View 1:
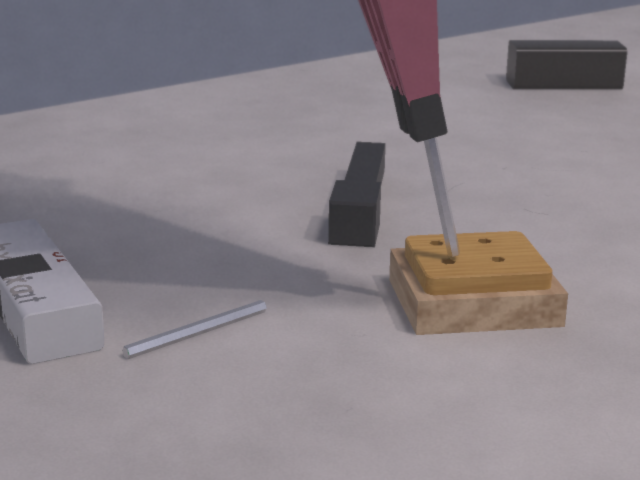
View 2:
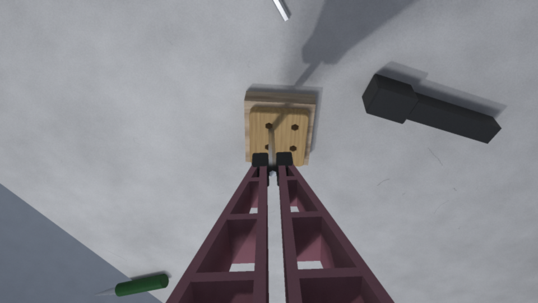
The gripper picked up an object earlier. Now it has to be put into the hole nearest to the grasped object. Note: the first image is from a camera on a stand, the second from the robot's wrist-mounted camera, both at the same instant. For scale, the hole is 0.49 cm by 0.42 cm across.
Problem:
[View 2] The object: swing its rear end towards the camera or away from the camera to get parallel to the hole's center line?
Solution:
Away

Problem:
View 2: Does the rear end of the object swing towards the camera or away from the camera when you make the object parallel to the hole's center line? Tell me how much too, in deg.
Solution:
Away, 13.7°

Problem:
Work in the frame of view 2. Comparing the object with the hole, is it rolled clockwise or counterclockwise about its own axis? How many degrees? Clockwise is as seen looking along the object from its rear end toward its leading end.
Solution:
Unclear from this view: probably between 17.0° clockwise and 16.0° counterclockwise. A closer look or another angle would help.

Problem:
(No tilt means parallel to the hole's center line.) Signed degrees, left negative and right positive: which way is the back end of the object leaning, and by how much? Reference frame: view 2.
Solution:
+2.8°

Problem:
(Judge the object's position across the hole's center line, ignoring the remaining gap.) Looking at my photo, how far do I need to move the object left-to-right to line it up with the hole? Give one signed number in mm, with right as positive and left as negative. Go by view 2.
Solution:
-1.6 mm

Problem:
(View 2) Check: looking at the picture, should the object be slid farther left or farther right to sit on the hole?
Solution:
Farther left

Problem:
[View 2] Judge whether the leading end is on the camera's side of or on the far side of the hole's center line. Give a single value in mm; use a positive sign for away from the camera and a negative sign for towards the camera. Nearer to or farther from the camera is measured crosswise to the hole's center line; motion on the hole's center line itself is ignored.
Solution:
2.3
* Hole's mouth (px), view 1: [447, 261]
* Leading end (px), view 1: [454, 254]
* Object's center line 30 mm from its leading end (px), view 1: [436, 167]
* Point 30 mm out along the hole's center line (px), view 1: [453, 172]
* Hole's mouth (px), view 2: [269, 126]
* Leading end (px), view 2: [271, 130]
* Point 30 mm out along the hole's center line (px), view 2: [265, 158]
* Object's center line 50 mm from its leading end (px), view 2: [272, 171]
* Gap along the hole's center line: 1.5 mm
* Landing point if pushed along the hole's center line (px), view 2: [271, 129]
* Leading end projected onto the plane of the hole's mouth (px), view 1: [453, 259]

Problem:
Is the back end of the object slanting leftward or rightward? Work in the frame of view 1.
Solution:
It slants leftward.

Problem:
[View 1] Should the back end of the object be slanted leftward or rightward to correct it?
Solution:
It should be slanted rightward.
